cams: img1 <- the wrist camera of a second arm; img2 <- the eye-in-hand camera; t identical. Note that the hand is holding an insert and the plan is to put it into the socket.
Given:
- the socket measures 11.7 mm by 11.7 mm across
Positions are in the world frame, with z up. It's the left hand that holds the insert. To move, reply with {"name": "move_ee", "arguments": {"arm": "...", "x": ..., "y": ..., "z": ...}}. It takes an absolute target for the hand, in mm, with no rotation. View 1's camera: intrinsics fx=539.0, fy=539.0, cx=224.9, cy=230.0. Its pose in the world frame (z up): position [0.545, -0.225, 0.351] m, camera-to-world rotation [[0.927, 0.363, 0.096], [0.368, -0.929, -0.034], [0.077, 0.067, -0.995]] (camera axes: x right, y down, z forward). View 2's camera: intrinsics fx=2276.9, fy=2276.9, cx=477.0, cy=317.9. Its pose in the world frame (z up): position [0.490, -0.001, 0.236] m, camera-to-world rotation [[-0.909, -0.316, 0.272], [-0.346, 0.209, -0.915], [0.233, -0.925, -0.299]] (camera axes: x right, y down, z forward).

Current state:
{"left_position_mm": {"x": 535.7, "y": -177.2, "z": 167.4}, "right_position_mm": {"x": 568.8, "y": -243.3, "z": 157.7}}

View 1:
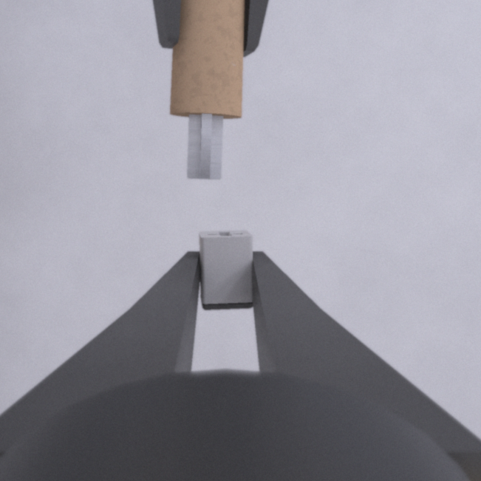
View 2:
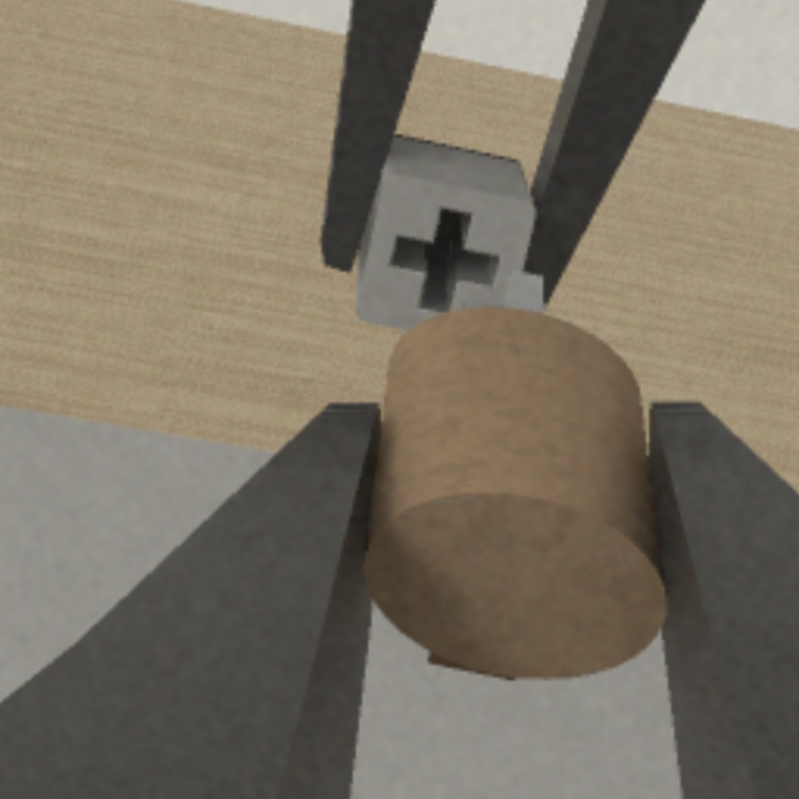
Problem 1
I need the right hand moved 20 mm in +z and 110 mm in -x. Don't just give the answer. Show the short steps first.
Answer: Now at {"x": 568.8, "y": -243.3, "z": 157.7}
Move by {"x": -110.0, "y": 0.0, "z": 20.0}
x: 568.8 - 110.0 = 458.8
y: -243.3 + 0.0 = -243.3
z: 157.7 + 20.0 = 177.7
Final answer: {"name": "move_ee", "arguments": {"arm": "right", "x": 458.8, "y": -243.3, "z": 177.7}}
